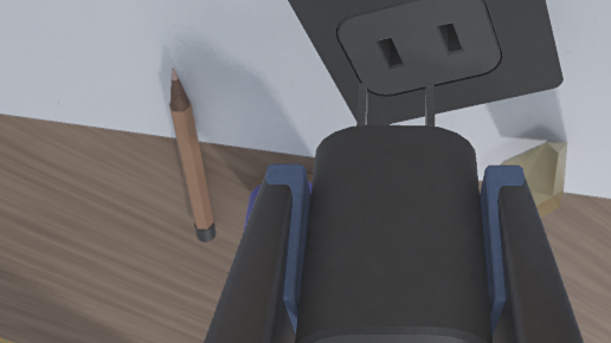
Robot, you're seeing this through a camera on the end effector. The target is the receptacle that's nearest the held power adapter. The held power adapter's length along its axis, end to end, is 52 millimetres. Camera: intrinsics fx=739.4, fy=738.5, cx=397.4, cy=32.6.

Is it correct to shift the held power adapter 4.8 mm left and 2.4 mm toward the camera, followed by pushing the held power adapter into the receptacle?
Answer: No. That move goes the wrong way. Turn the held power adapter 19 degrees counterclockwise, as seen from its back end. Move the held power adapter 4.8 mm right and 2.4 mm toward the camera. Then guide it straight in.
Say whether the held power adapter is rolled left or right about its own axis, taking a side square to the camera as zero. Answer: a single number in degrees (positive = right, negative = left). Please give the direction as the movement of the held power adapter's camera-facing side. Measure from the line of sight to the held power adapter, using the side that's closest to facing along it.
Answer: 0
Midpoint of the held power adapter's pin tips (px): (396, 93)
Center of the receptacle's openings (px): (420, 46)
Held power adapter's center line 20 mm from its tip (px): (395, 178)
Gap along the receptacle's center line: 10.5 mm
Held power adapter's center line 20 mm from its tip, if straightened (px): (396, 177)
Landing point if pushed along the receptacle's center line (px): (396, 55)
